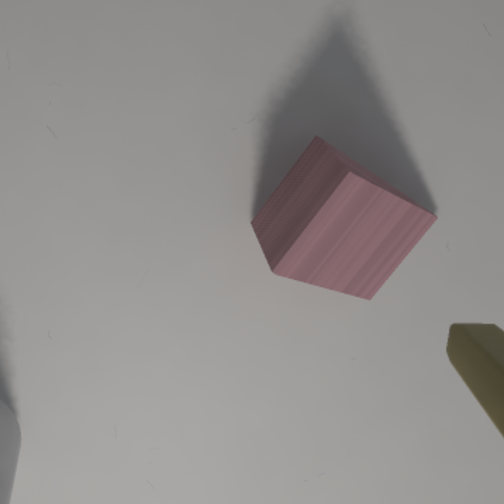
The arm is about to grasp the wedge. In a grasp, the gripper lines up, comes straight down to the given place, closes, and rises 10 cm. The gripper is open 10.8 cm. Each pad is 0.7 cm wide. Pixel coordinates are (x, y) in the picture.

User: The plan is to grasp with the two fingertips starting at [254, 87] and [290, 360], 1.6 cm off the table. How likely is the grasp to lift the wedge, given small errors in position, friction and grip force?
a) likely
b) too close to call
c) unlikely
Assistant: c
